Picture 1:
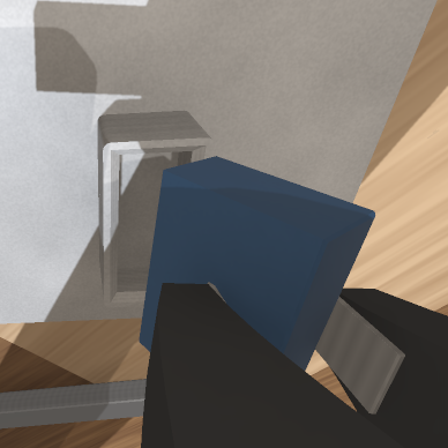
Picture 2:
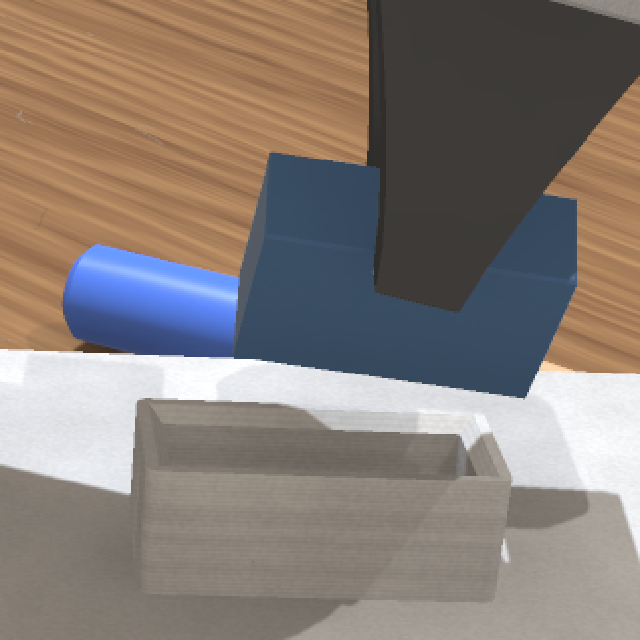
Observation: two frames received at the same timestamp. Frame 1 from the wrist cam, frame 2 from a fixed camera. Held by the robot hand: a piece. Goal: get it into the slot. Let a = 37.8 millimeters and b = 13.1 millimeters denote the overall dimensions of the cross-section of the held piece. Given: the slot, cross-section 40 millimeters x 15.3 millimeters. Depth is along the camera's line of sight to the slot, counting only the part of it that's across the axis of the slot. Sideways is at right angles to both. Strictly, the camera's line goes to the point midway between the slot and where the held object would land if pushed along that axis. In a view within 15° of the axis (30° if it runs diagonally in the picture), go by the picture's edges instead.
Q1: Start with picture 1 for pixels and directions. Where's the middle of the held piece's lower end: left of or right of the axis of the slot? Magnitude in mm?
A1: right, 2.9 mm
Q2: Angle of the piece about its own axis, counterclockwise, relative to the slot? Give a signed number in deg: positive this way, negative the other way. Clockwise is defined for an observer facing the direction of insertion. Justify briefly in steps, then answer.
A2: Across its leading end, its midline runs from (160, 326) to (189, 164)
Matched to the slot, that would run from (166, 322) to (181, 166)
So it's rolled about 6° clockwise
=> -6
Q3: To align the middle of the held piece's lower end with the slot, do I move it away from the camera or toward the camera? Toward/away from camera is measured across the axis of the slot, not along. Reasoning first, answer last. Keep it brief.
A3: Picture 1: leading end at (173, 255), slot at (151, 235)
Picture 2: leading end at (381, 337), slot at (321, 439)
Let g be the gap along the axis, d the offset away from picture 1's camera, and s the offset to the right in picture 1
s ≈ 2.9 mm
In picture 1 it looks 4.8 mm out along the axis: 0.62 g + 0.79 d - 0.02 s = 4.8
In picture 2 it looks 13.7 mm out along the axis: 0.91 g - 0.19 d - 0.35 s = 13.7
Solving: g = 15.0 mm, d = -5.6 mm
=> away
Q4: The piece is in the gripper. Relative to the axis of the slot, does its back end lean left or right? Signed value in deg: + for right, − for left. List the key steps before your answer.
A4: Leading end at (173, 255)
20 mm back along its center line: (271, 318)
If it were straight, that would be at (205, 342)
The difference has a component of 73.3 px right
At about 7.01 px/mm, that's 73.3 / 7.01 = 10.5 mm
Its back end leans asin(10.5 / 20) = 32° that way, so its leading end points left
=> 32
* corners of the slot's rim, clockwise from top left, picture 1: (120, 158), (195, 154), (175, 295), (117, 297)
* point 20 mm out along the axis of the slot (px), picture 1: (171, 297)
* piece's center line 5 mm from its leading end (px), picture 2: (389, 314)
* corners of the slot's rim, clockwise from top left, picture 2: (164, 410), (461, 420), (482, 469), (173, 459)
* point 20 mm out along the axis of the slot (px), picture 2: (336, 295)
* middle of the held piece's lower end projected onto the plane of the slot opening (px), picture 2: (369, 443)
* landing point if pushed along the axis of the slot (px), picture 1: (157, 212)
